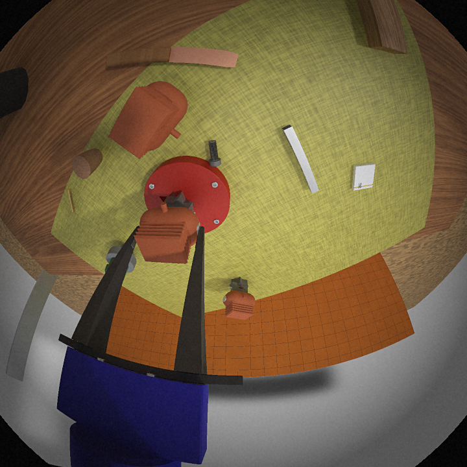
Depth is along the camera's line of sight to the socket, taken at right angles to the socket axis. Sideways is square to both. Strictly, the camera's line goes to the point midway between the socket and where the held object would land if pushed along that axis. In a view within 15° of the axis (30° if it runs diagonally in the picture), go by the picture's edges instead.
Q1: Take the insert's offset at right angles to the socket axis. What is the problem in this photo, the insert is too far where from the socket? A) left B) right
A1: B
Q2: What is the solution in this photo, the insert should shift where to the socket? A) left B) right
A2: A
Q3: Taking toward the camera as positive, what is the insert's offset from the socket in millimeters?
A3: 7.8 mm
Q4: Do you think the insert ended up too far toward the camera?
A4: Yes
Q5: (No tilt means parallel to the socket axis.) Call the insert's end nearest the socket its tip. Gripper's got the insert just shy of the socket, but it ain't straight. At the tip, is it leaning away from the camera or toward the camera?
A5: Away
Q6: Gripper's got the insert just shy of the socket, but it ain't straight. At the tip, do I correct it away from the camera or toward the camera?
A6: Toward
